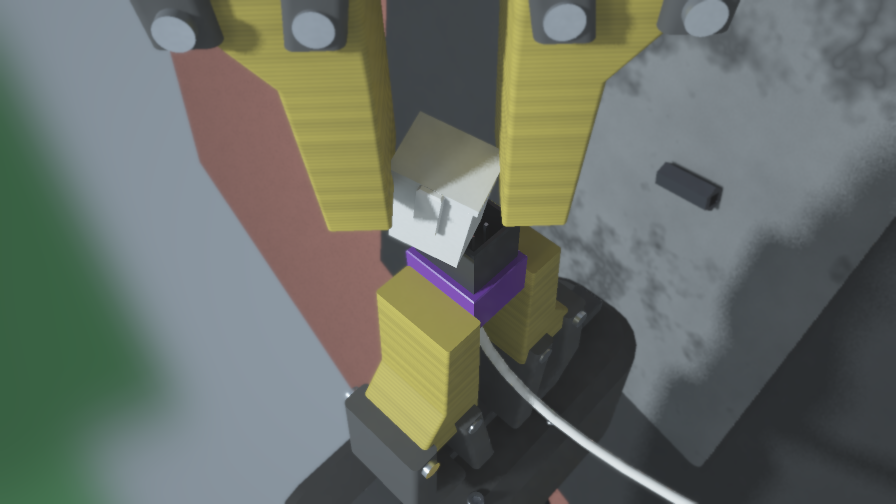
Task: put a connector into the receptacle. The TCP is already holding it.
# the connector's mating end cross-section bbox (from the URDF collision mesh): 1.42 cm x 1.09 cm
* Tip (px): x=435, y=228
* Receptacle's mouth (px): x=466, y=216
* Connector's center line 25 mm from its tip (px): x=447, y=167
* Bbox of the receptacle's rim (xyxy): [420, 183, 512, 251]
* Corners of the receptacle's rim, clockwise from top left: x=420, y=213, x=459, y=183, x=512, y=219, x=473, y=251
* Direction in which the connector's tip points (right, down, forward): [-0.09, 0.35, 0.93]
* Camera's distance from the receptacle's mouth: 14.0 cm
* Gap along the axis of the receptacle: 2.8 mm
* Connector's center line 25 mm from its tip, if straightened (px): x=429, y=130
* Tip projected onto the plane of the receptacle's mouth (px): x=435, y=237

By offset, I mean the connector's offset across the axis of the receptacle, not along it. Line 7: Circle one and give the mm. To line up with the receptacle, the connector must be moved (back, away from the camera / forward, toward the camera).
Back, away from the camera, 5.2 mm

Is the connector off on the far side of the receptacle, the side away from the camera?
No

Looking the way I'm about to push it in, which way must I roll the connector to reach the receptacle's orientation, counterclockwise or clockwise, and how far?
Clockwise, 19°.

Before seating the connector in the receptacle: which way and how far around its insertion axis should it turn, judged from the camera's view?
clockwise 19°

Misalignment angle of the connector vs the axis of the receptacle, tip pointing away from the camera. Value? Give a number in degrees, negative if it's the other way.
+17

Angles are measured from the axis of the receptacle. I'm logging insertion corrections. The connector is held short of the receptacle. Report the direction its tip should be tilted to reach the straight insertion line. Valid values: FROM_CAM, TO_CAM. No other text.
TO_CAM

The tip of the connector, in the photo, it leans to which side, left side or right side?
left

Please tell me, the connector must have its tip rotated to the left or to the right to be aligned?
To the right.

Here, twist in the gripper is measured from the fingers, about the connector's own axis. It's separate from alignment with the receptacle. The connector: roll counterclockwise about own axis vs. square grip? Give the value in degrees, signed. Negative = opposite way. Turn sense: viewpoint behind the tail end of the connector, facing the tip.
-27
